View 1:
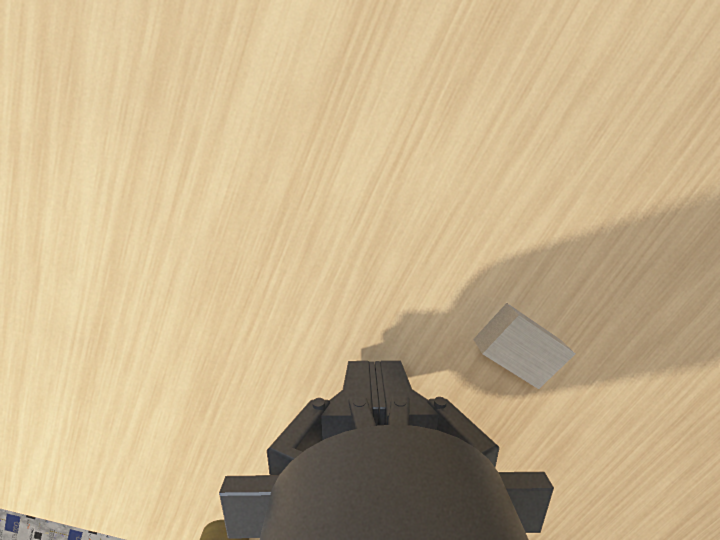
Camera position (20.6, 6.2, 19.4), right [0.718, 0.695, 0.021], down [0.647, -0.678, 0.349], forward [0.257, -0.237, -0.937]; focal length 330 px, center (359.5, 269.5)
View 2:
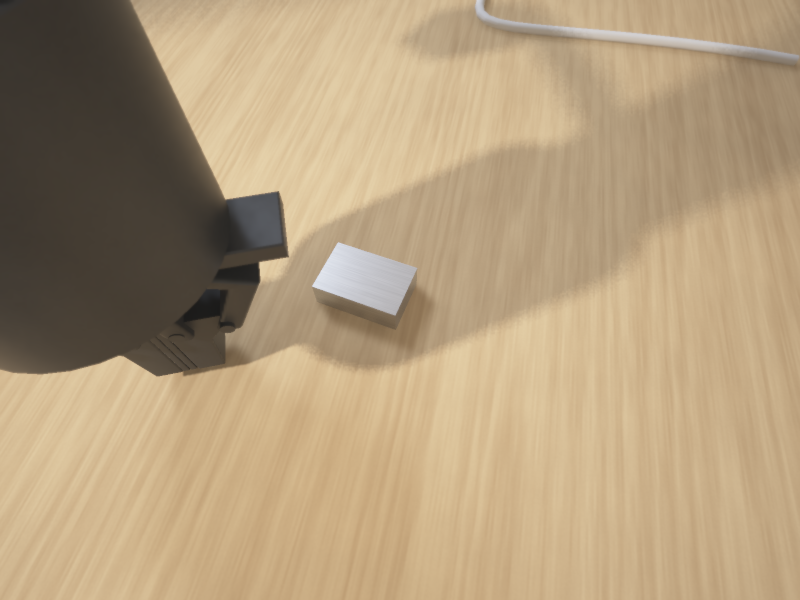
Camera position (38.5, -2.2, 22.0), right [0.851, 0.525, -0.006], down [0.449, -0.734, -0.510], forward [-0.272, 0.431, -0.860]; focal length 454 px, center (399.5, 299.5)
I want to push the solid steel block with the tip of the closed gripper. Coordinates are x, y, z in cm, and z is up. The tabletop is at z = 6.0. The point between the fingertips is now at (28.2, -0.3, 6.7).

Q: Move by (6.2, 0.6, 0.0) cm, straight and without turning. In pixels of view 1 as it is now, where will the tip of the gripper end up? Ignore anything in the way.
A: (468, 437)

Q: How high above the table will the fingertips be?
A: 0.7 cm

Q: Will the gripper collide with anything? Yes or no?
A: No
